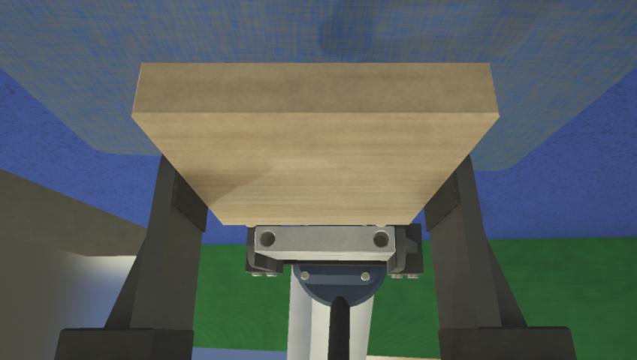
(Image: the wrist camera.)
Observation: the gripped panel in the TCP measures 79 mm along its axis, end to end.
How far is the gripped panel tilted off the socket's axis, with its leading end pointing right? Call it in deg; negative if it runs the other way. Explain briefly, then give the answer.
Leading end at (316, 220)
50 mm back along its center line: (316, 162)
If it were straight, that would be at (291, 183)
The difference has a component of 23.9 px right
At about 4.29 px/mm, that's 23.9 / 4.29 = 5.6 mm
Its tail end leans asin(5.6 / 50) = 6° that way, so its leading end points left
Final answer: -6
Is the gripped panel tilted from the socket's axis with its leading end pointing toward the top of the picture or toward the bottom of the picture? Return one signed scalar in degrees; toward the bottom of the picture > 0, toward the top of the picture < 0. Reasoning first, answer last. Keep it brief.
Leading end at (316, 220)
50 mm back along its center line: (316, 162)
If it were straight, that would be at (291, 183)
The difference has a component of 21.9 px toward the top of the picture
At about 4.14 px/mm, that's 21.9 / 4.14 = 5.3 mm
Its tail end leans asin(5.3 / 50) = 6° that way, so its leading end points toward the bottom of the picture
Final answer: 6
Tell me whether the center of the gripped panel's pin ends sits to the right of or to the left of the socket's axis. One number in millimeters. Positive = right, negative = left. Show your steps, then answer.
Leading end at (316, 220), socket at (323, 238)
Gap along the axis ≈ 19.3 mm
Pushed straight in, it lands at (321, 228)
Its miss has a component of 1.8 px left
Scale that way ≈ 2.5 px/mm
Offset = 1.8 / 2.5 = 0.7 mm
Final answer: -0.7
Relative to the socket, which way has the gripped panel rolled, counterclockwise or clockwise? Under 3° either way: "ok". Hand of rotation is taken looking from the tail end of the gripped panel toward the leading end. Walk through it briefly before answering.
Across its leading end, its midline runs from (244, 220) to (387, 220)
Matched to the socket, that would run from (244, 219) to (387, 222)
So it's rolled about 1° counterclockwise
Final answer: ok
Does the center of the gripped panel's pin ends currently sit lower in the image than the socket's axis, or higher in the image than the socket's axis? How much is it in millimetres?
higher, 4.1 mm
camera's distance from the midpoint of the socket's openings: 15.6 cm
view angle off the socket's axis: 9°
